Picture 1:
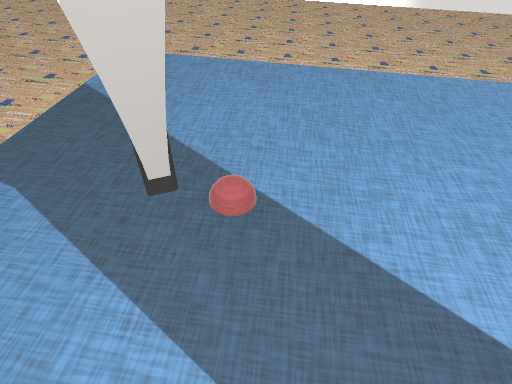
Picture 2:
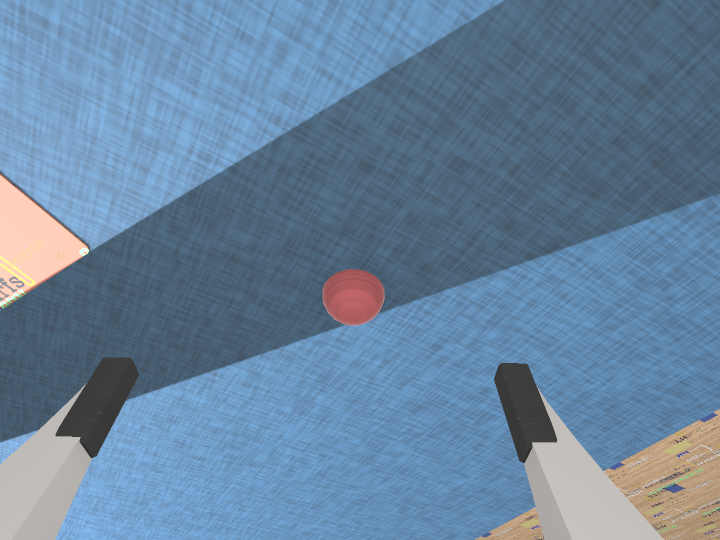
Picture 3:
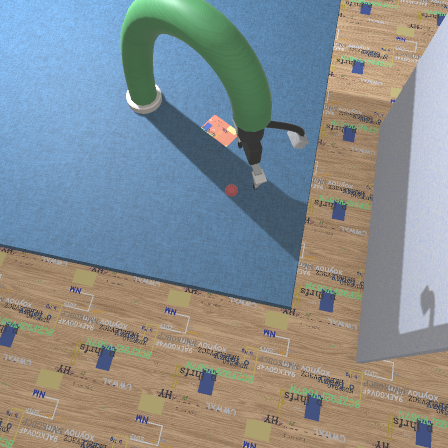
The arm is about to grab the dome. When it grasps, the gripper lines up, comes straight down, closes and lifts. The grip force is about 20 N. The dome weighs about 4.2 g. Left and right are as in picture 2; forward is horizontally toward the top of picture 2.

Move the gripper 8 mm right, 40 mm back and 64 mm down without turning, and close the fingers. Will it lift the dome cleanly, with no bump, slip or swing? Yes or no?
No
